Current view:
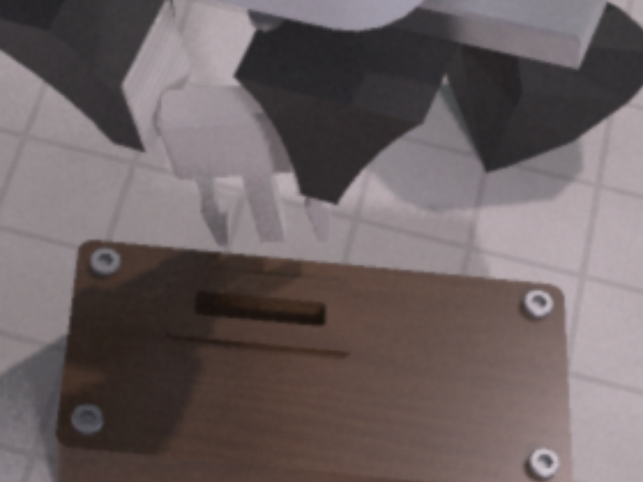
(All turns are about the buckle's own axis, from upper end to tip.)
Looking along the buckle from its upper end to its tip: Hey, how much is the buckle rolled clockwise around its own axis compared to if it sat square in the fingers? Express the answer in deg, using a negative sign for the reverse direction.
-21
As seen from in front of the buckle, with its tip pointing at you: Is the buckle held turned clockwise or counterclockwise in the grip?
Clockwise
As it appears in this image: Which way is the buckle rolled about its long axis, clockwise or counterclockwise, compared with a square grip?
Counterclockwise
